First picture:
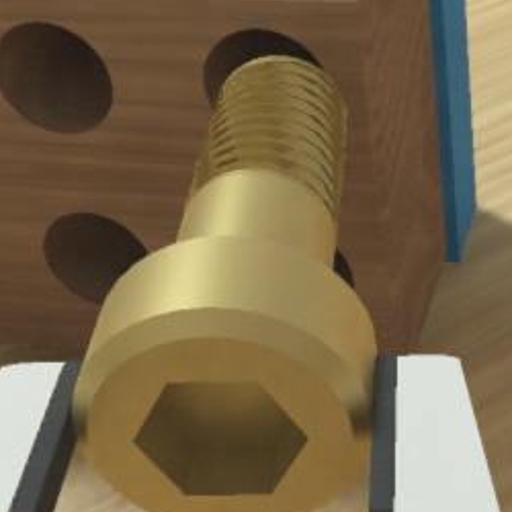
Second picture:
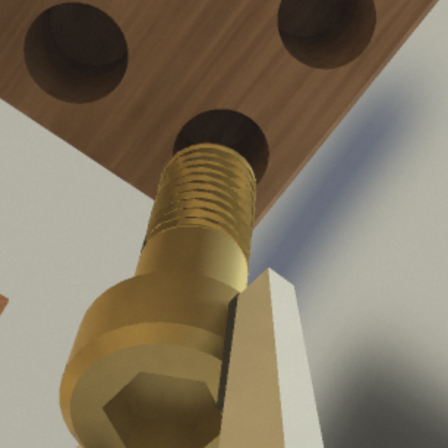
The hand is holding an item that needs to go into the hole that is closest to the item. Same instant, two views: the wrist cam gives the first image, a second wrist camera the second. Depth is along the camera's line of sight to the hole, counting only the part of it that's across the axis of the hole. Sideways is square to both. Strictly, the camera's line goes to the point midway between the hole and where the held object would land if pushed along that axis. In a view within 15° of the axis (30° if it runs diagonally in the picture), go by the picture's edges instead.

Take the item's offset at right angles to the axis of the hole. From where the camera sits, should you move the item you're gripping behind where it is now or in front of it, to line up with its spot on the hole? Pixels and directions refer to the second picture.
In front
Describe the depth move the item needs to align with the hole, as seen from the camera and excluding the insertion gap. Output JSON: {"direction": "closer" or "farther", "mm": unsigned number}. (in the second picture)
{"direction": "closer", "mm": 3.5}
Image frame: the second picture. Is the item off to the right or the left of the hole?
It's off to the left.
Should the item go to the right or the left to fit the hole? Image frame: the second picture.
It should go to the right.
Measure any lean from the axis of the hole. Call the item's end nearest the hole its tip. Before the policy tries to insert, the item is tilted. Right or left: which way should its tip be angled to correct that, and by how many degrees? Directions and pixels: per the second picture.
Left, 8 degrees
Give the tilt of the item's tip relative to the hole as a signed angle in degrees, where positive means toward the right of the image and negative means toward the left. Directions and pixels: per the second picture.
+8°
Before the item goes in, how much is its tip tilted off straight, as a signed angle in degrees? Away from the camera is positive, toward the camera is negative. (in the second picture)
-9°
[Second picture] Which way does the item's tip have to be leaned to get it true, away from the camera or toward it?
Away
